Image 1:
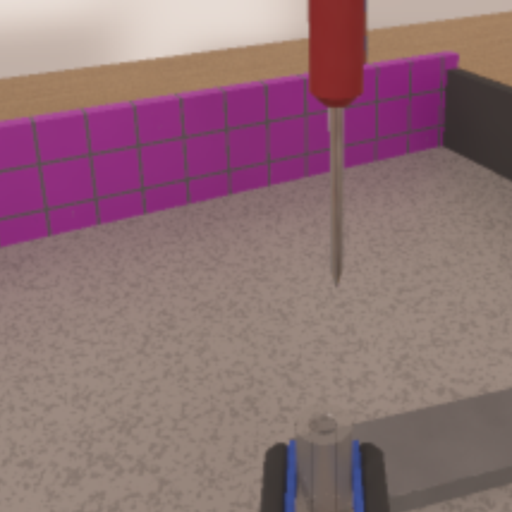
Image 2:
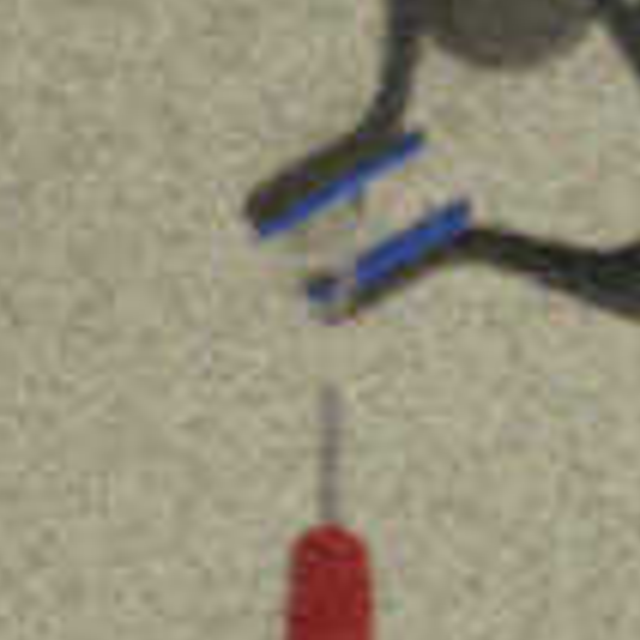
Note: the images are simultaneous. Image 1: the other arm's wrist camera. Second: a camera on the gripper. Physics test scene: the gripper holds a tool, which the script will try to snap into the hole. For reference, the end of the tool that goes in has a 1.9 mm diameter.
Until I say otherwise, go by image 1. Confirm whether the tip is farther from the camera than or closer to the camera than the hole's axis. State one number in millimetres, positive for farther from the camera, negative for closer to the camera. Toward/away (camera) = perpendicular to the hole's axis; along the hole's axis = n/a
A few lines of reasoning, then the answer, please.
Image 1: tip at [336, 287], hole at [323, 423]
Image 2: tip at [329, 380], hole at [316, 285]
Let g be the gap along the axis, d the offset away from image 1's camera, and s the offset to the right in image 1
s ≈ 2.2 mm
In image 1 it looks 18.9 mm out along the axis: 0.75 g + 0.66 d - 0.01 s = 18.9
In image 2 it looks 1.4 mm across the axis (right is positive): -0.85 d - 0.53 s = 1.4
Solving: g = 27.9 mm, d = -3.0 mm
Final answer: -3.0

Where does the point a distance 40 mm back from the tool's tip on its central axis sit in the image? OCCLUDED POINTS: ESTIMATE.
[336, 25]

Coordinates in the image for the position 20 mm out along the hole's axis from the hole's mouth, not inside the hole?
[322, 320]

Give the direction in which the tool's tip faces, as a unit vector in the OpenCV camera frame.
[0.01, 0.95, 0.32]

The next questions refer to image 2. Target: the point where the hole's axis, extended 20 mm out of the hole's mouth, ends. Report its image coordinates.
[315, 371]

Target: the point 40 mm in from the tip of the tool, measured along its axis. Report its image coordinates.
[329, 627]

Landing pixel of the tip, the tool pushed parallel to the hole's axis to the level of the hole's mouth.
[329, 259]

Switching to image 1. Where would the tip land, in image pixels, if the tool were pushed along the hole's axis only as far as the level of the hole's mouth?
[337, 436]
